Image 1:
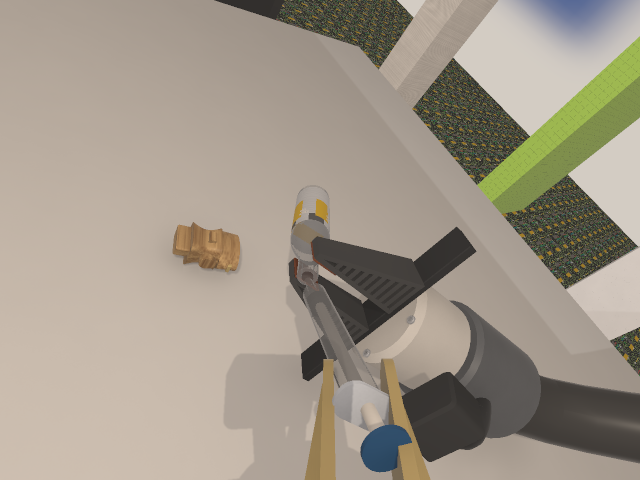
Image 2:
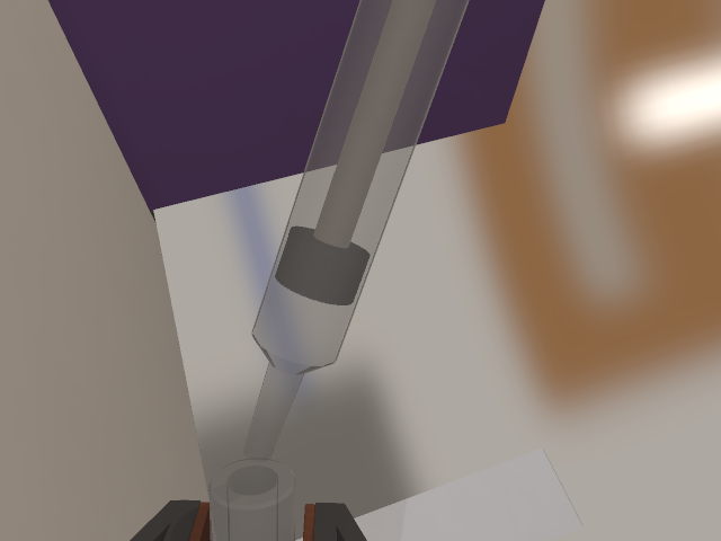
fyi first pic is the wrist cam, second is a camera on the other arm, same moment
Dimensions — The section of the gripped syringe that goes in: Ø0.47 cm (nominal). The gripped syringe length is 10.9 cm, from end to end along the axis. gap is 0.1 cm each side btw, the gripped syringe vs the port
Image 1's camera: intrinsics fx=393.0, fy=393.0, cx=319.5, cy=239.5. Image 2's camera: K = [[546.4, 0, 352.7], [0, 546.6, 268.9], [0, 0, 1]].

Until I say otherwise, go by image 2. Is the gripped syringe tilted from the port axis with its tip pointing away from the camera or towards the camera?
Away
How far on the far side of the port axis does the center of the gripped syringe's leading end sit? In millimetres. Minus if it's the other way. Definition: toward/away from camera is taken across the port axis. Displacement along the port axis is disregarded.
0
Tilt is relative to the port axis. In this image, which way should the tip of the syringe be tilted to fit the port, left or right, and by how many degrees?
Right, 17 degrees
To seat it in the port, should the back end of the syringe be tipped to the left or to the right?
left
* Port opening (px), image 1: (307, 276)
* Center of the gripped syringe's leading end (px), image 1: (308, 280)
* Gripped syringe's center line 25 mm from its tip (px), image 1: (318, 302)
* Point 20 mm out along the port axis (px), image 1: (305, 301)
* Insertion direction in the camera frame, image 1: [0.01, -0.49, 0.87]
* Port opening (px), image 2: (252, 479)
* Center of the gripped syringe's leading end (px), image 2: (257, 452)
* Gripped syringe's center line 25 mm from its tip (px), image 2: (318, 275)
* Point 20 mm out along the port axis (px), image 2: (251, 334)
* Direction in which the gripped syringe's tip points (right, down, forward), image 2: [-0.33, 0.92, 0.21]
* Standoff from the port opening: 4 mm
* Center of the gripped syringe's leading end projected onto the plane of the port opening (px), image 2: (257, 480)
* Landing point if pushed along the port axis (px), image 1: (308, 276)
